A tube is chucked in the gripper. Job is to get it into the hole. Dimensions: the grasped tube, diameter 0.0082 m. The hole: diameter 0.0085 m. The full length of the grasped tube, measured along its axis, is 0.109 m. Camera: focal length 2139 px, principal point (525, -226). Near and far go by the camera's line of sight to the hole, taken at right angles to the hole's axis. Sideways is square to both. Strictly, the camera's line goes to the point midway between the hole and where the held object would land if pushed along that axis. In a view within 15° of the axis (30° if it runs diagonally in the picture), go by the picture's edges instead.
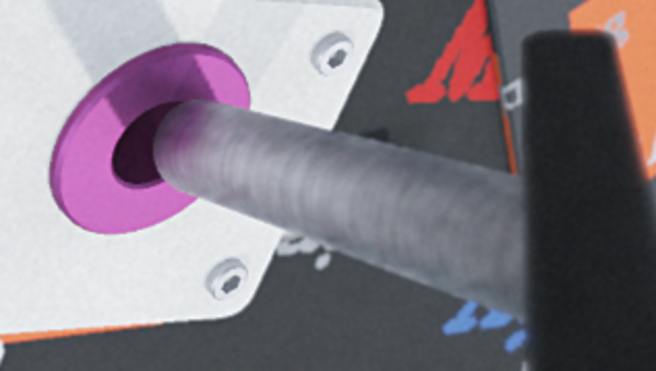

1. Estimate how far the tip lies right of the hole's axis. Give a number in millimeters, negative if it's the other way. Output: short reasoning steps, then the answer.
Tip at (198, 146), hole at (157, 145)
Gap along the axis ≈ 2.5 mm
Pushed straight in, it lands at (184, 130)
Its miss has a component of 30.1 px right
Scale that way ≈ 11.81 px/mm
Offset = 30.1 / 11.81 = 2.5 mm
So: 2.5

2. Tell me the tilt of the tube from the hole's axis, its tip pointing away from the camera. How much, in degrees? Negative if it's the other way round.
33

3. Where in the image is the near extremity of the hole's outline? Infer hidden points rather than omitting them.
(136, 121)

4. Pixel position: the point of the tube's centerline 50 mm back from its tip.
(440, 221)

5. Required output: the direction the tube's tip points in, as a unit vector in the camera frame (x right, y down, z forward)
[-0.45, 0.06, 0.89]

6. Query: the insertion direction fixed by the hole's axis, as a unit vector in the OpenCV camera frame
[-0.61, -0.46, 0.64]

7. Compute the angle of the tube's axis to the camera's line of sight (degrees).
19°

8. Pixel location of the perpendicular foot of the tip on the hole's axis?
(172, 161)

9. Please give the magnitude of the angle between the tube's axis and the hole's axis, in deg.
35°

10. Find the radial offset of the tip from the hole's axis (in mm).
2.7 mm
